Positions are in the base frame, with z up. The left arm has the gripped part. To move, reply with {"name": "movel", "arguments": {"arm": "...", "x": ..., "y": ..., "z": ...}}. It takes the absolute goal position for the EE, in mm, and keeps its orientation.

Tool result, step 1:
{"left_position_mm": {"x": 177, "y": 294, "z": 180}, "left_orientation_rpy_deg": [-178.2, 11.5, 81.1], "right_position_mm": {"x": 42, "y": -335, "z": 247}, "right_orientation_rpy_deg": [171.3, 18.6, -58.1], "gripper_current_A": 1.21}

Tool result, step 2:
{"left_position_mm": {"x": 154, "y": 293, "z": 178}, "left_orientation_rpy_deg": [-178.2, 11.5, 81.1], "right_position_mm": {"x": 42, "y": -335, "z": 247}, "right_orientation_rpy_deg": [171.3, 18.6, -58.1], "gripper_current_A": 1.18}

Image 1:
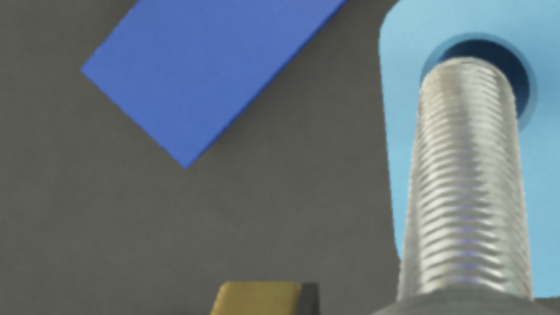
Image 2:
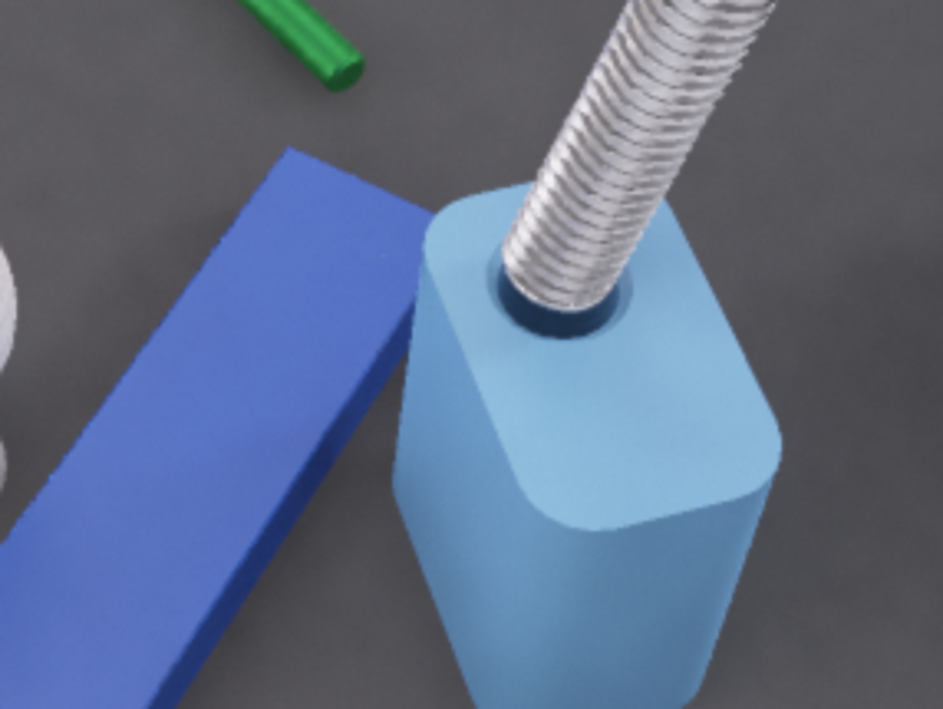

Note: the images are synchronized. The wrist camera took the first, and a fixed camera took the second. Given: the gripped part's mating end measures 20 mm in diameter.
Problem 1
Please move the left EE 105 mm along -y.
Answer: {"name": "movel", "arguments": {"arm": "left", "x": 154, "y": 188, "z": 178}}
